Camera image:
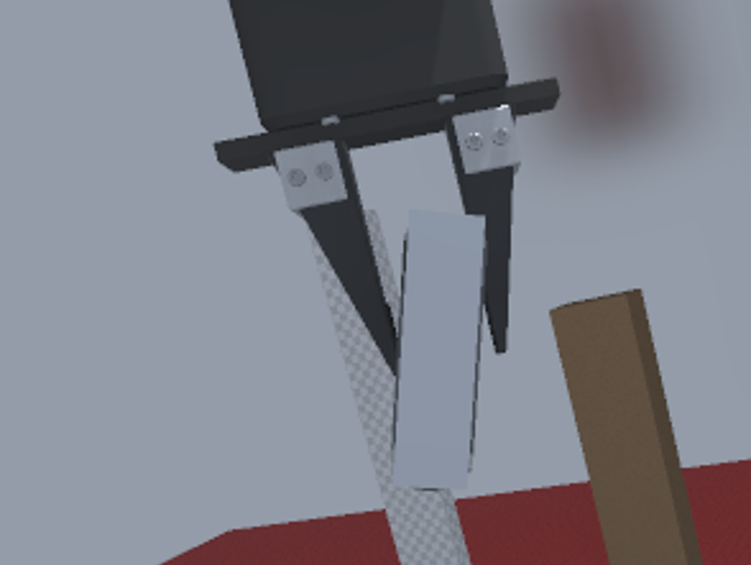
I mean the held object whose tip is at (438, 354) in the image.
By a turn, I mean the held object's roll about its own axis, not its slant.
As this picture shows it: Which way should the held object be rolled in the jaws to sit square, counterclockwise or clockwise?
Counterclockwise
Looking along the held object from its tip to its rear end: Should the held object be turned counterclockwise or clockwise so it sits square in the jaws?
Counterclockwise
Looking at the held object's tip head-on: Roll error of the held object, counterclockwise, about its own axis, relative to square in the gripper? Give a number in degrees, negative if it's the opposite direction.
-17
